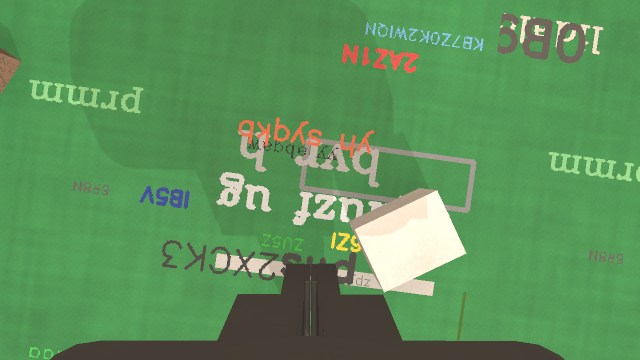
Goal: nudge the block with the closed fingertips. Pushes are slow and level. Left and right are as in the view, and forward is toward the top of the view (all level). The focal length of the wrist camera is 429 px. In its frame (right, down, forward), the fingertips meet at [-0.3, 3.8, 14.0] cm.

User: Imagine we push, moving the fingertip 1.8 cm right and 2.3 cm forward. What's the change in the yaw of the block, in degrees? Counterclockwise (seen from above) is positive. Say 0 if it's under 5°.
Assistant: -26

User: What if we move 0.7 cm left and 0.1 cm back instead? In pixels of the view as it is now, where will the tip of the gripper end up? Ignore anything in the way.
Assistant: [289, 298]
